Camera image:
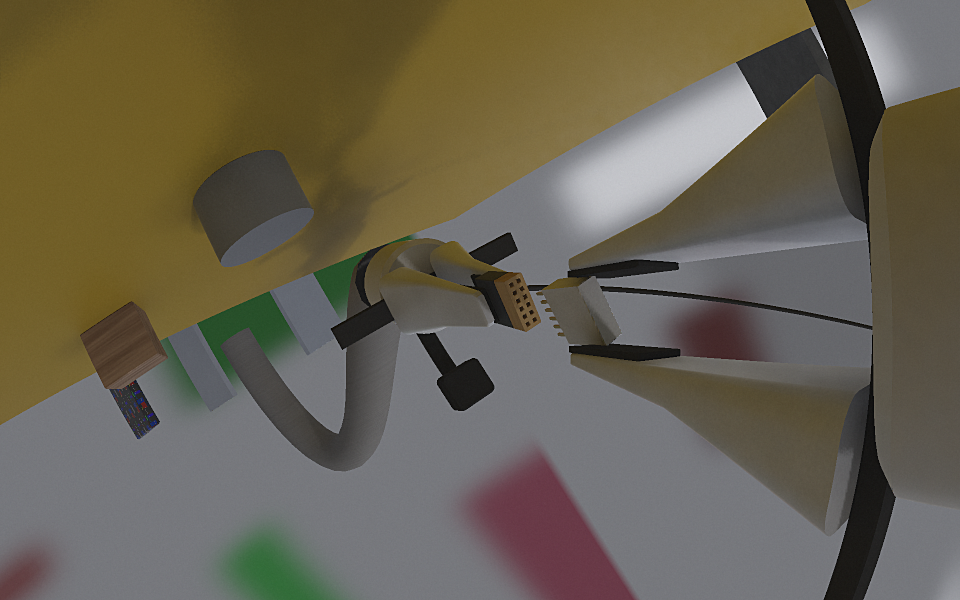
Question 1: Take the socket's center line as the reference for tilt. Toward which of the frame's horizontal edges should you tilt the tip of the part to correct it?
Toward the top edge

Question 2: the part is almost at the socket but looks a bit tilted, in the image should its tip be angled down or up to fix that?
its tip should be angled up.

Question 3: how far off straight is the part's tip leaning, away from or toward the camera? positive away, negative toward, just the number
+6°

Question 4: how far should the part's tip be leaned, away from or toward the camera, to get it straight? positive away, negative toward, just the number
-6°

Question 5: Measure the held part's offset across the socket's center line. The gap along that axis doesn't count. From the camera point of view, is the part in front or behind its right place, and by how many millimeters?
Behind, 4.7 mm

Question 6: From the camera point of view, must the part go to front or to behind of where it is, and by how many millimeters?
To front, 4.7 mm

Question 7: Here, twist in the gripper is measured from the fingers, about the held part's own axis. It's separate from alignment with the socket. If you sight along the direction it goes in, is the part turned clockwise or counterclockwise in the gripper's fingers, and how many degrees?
Counterclockwise, 30 degrees

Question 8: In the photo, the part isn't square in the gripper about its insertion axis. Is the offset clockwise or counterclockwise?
Counterclockwise

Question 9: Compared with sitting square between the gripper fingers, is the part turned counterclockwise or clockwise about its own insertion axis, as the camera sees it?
Counterclockwise

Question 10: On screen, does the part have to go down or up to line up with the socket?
Up
